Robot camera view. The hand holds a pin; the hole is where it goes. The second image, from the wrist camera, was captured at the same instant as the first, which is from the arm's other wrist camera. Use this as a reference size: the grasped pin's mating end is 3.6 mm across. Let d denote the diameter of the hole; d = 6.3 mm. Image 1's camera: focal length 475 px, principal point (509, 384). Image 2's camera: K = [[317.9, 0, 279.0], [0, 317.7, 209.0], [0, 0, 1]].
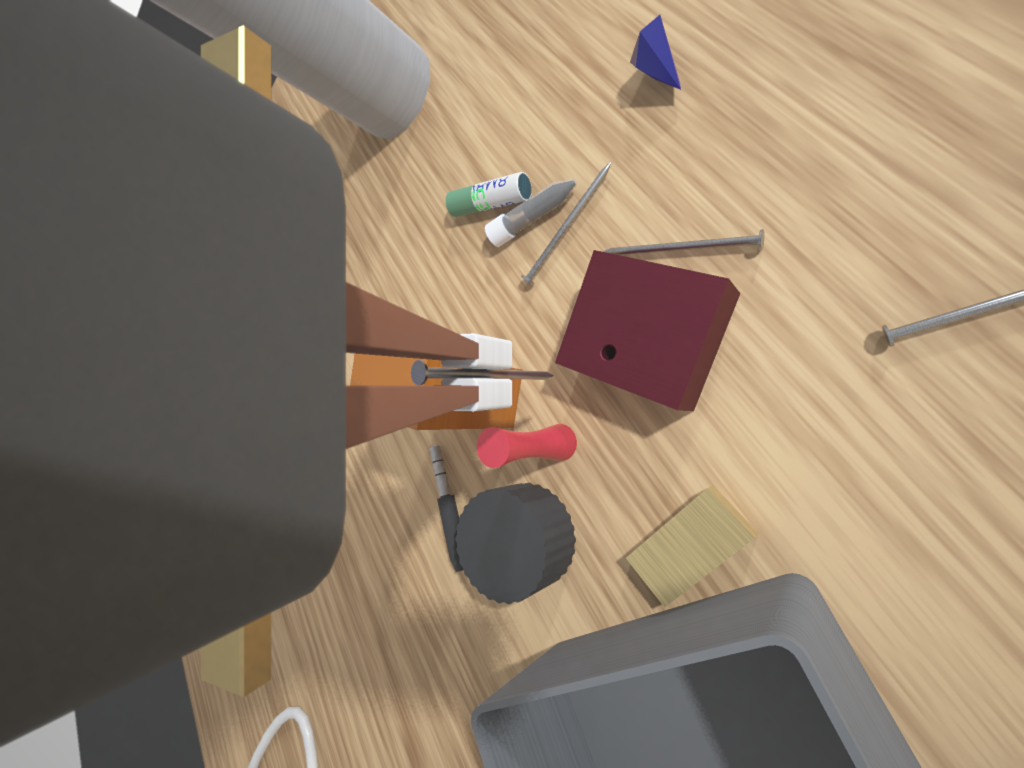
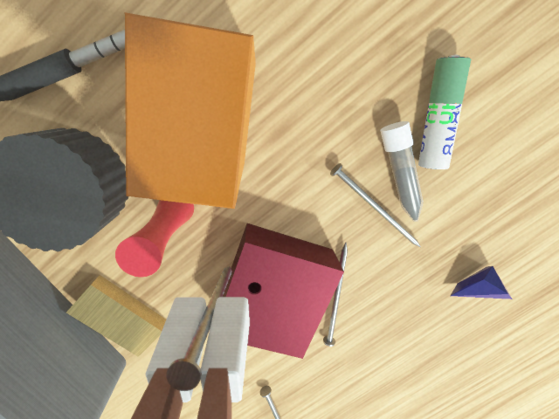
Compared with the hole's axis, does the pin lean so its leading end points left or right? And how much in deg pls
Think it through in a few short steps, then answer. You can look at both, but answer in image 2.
Leading end at (229, 266)
50 mm back along its center line: (202, 330)
If it were straight, that would be at (214, 351)
The difference has a component of 13.6 px left
At about 3.51 px/mm, that's 13.6 / 3.51 = 3.9 mm
Its rear end leans asin(3.9 / 50) = 4° that way, so its leading end points right
Answer: 4° right
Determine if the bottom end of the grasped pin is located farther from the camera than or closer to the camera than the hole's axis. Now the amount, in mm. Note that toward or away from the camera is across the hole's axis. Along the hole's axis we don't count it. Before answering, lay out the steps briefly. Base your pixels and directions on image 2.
Image 2: leading end at (229, 266), hole at (254, 288)
Image 1: leading end at (553, 375), hole at (608, 352)
Let g be the gap along the axis, d the offset away from image 2's camera, and s the offset to the right in image 2
s ≈ -12.4 mm
In image 2 it looks -9.3 mm out along the axis: 0.55 g + 0.83 d + 0.06 s = -9.3
In image 1 it looks 18.6 mm out along the axis: 0.41 g - 0.9 d + 0.17 s = 18.6
Solving: g = 11.4 mm, d = -17.8 mm
Answer: 17.8 mm closer
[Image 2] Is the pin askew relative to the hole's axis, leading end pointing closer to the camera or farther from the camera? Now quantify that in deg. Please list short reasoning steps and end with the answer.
If it were straight, the pin would be seen about 30° from end-on
It's seen about 23° from end-on
Its rear end leans 30 - 23 = 7° closer to the camera, so its leading end points farther from the camera
Answer: 7° farther
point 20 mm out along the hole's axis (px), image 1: (587, 346)
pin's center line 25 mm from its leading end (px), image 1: (512, 374)
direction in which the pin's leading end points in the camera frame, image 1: [0.68, 0.00, 0.73]
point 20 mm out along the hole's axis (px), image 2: (253, 314)
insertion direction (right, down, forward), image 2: [-0.06, -0.33, 0.94]
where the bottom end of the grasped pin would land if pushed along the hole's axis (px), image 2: (231, 254)
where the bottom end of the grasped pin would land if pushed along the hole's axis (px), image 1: (566, 377)
